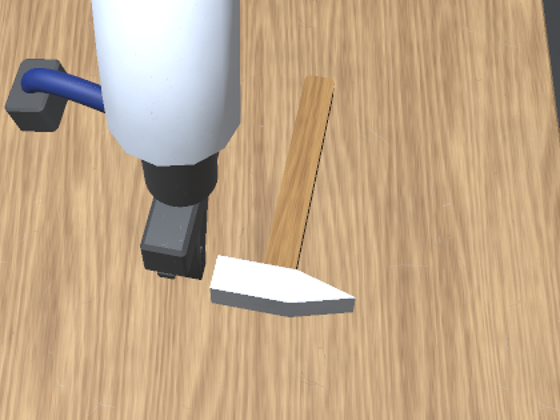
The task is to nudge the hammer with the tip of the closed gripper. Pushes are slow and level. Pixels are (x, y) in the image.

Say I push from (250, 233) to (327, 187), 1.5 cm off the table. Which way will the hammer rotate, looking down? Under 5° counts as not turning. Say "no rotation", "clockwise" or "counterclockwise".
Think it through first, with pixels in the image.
In the image, it goes mostly right.
The center of mass is at (273, 277).
The push's line passes above the center of mass.
Pushing right, above the center of mass, turns it clockwise.
Answer: clockwise
